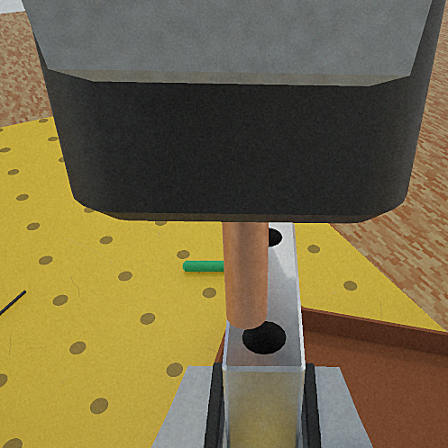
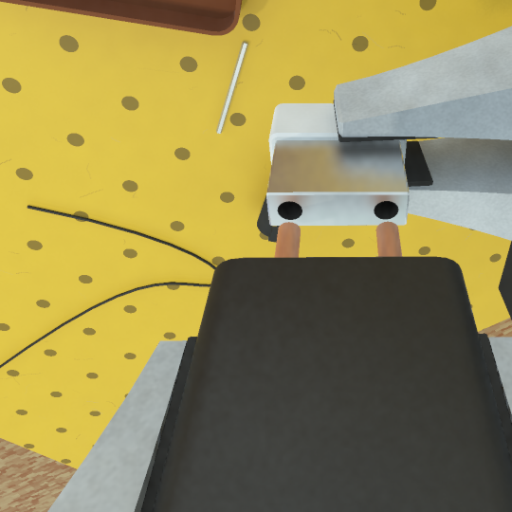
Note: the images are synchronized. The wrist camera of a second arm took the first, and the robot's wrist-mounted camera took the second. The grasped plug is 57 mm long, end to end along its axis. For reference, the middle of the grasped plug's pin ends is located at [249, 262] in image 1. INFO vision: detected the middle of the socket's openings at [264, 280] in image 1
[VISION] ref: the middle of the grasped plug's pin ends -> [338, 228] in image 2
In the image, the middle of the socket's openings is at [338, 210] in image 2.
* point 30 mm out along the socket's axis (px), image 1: [268, 38]
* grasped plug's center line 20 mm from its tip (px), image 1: [248, 108]
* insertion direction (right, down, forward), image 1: [-0.02, 0.84, 0.55]
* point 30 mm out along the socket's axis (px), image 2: [338, 342]
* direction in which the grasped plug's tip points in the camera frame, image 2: [-0.02, -0.60, 0.80]
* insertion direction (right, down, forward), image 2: [-0.02, -0.60, 0.80]
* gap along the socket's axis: 3.1 mm
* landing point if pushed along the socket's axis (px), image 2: [338, 217]
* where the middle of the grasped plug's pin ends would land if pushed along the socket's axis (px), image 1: [250, 280]
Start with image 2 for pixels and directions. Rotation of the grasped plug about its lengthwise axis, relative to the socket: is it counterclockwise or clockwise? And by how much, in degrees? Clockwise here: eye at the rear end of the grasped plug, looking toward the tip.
0.0°
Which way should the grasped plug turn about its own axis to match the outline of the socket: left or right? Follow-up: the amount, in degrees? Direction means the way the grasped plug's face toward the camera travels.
0.0°
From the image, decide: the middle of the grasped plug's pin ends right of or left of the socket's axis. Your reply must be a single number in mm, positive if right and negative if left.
0.0
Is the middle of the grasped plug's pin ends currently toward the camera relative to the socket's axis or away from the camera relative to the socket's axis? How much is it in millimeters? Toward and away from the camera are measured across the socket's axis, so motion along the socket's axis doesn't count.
away, 1.9 mm
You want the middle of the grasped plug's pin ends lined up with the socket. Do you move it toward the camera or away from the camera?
toward
